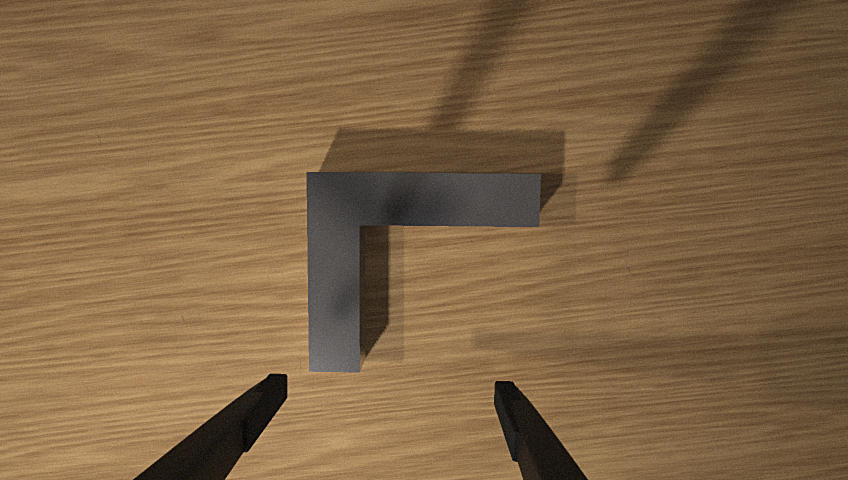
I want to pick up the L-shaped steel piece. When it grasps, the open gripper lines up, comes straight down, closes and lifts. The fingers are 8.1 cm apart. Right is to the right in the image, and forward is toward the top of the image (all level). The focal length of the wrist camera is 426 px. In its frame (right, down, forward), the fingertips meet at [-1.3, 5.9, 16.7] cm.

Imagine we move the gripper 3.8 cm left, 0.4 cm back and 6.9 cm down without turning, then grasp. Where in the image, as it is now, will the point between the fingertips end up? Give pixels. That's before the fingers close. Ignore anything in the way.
[334, 343]

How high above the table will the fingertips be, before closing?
1.0 cm

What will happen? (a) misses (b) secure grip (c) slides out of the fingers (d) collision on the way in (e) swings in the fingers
e
